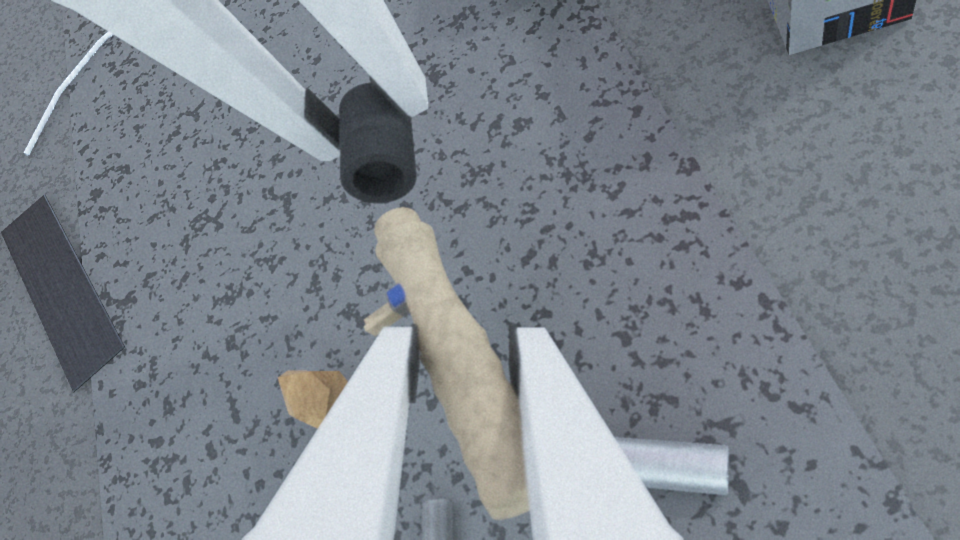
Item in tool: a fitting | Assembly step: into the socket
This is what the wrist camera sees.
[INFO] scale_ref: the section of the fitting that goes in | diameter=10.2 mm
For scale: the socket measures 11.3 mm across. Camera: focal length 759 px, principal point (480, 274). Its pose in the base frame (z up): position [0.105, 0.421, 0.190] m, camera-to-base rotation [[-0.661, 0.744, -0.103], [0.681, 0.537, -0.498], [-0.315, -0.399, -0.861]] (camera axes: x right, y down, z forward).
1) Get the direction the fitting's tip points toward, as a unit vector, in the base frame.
[-0.35, -0.94, -0.05]

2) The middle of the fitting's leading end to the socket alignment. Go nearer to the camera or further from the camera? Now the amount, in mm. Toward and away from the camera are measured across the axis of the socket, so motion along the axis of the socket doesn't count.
nearer, 4.0 mm

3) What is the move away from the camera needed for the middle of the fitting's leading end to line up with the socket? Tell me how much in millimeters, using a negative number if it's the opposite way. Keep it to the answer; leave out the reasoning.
-4.0

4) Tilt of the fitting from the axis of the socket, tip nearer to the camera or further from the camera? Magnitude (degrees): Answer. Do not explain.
further, 1 deg

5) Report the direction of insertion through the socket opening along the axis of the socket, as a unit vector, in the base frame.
[-0.58, -0.80, -0.14]

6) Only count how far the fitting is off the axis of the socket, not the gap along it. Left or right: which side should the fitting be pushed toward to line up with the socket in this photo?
left

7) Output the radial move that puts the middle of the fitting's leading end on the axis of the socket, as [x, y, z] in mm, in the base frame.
[0.7, -1.3, 4.9]
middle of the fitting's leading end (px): (396, 223)
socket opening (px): (378, 179)
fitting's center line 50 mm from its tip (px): (486, 418)
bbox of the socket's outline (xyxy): [352, 161, 404, 196]
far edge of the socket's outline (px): (379, 196)
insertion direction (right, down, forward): [-0.12, -0.81, 0.58]
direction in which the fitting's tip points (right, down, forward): [-0.39, -0.74, 0.54]
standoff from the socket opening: 9.5 mm
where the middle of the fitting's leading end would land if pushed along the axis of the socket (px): (393, 191)
